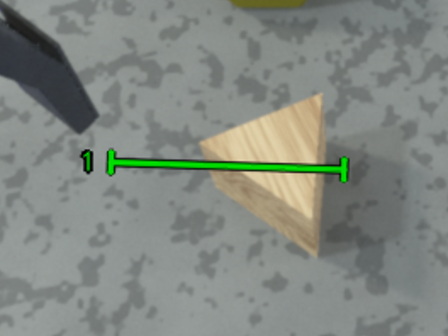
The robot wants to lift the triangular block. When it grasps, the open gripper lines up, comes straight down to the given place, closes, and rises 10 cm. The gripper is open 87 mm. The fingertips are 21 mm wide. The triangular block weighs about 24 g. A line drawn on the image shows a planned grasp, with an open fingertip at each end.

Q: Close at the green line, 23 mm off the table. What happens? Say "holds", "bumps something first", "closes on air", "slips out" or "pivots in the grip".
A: holds
